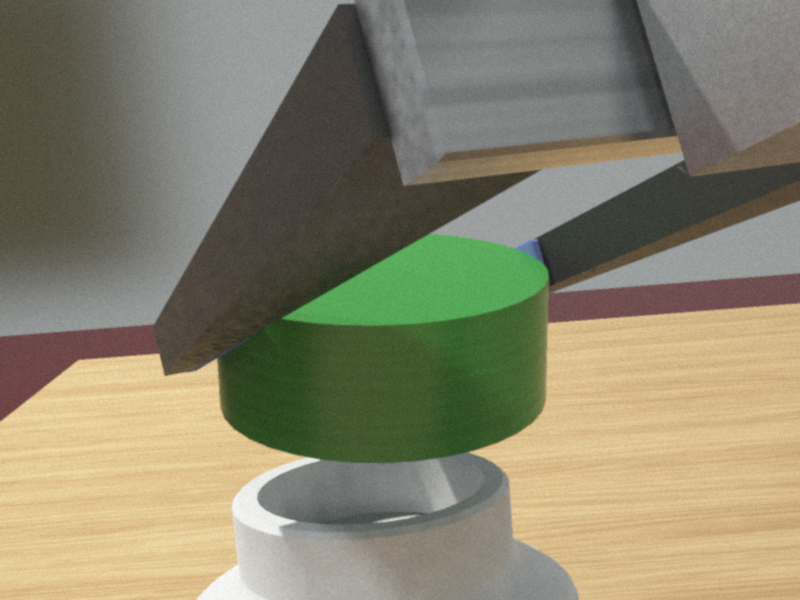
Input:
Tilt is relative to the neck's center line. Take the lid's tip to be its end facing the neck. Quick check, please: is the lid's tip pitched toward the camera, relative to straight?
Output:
No

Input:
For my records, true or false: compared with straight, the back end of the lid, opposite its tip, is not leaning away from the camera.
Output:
True

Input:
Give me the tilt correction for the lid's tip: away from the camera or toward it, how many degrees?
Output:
Toward the camera, 8°

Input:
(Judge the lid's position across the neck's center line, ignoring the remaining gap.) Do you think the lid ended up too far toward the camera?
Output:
Yes

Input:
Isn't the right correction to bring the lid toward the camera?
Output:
No

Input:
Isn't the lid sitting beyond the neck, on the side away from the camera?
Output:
No

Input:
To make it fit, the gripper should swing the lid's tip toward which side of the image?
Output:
Right

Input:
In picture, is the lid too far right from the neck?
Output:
Yes
